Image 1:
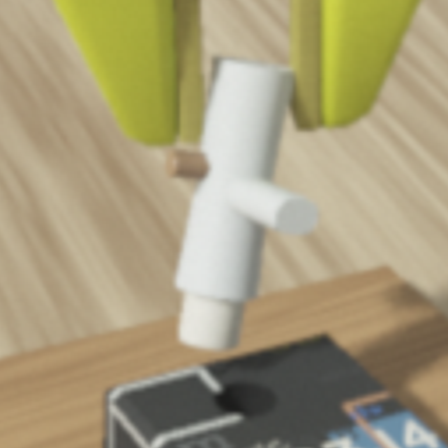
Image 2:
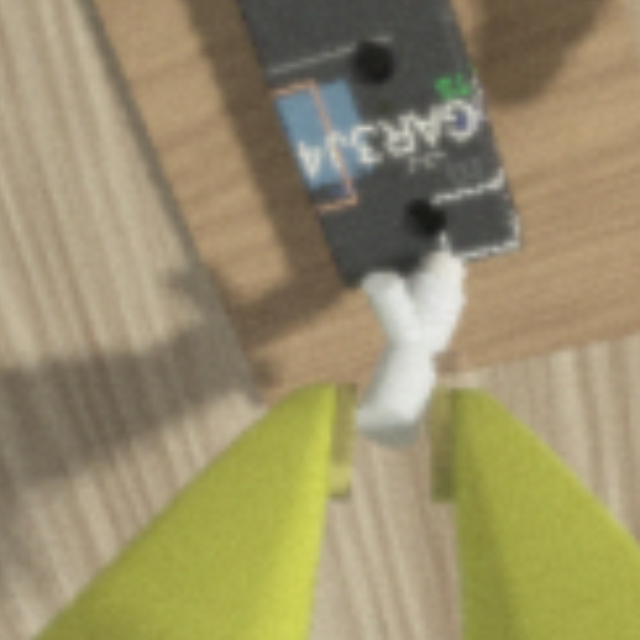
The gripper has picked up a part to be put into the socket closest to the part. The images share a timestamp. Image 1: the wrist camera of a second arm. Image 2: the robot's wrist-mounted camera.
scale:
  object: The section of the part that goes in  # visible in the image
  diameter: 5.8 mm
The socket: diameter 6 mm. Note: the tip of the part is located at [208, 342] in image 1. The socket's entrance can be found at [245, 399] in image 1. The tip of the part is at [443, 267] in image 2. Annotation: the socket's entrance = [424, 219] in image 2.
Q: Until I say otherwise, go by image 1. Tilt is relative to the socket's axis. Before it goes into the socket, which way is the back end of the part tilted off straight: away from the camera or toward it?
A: The back end is tilted 20° away from the camera.
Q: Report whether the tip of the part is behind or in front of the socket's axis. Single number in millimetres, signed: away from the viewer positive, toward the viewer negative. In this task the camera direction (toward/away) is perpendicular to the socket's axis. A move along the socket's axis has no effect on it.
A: +4.6
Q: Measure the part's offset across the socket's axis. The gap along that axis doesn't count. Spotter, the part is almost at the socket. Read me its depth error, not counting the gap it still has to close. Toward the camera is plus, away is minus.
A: -4.6 mm
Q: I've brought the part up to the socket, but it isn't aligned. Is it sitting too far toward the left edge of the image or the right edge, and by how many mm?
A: The left edge, 3.7 mm
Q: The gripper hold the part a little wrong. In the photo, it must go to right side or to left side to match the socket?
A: Right side
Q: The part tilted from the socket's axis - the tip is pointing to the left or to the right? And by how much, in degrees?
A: 7 degrees left
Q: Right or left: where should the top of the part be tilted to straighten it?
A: left
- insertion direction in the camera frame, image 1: [-0.09, 0.86, 0.51]
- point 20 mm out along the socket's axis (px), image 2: [410, 292]
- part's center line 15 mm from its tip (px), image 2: [412, 352]
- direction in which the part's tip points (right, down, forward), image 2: [0.27, -0.71, 0.64]
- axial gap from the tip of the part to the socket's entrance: 3.3 mm
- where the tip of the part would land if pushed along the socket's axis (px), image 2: [444, 256]
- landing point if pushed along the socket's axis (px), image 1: [207, 371]
